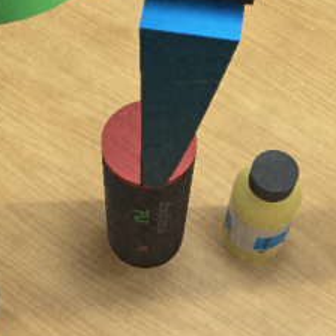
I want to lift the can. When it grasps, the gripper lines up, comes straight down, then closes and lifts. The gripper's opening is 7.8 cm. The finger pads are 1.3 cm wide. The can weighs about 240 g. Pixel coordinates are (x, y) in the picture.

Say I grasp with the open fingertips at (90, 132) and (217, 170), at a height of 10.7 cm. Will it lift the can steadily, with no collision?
Yes
